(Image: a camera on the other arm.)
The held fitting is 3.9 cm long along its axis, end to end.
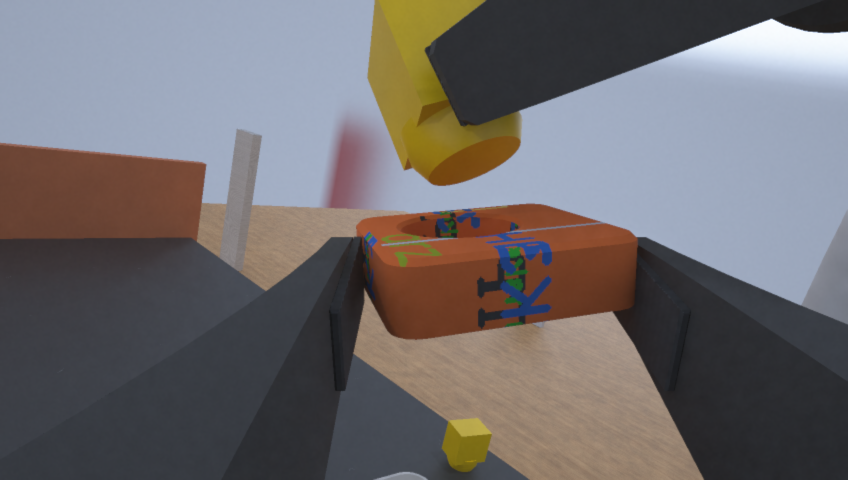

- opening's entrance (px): (459, 224)
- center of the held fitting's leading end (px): (474, 162)
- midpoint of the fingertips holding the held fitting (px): (423, 94)
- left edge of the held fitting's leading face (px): (428, 180)
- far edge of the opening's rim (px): (459, 213)
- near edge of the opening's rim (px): (458, 236)
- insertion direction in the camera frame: [0.04, 0.97, 0.22]
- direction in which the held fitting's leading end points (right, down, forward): [0.36, 0.91, -0.23]
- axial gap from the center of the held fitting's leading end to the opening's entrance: 0.0150 m
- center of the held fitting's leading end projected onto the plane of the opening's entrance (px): (475, 223)
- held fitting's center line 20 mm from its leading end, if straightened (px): (472, 75)

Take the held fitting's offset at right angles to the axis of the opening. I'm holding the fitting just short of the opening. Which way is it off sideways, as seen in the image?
Right.

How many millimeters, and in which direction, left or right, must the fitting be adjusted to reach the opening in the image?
4.1 mm, left

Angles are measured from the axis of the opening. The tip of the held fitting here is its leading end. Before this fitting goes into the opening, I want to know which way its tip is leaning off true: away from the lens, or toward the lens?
Toward the lens

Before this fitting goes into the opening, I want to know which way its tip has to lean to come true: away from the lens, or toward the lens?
Away from the lens

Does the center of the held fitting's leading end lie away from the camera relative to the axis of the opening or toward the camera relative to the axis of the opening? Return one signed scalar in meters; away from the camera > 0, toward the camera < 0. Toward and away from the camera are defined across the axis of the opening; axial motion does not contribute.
-0.0005

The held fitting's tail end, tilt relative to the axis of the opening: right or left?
left

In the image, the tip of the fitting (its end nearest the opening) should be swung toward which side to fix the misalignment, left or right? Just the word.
left
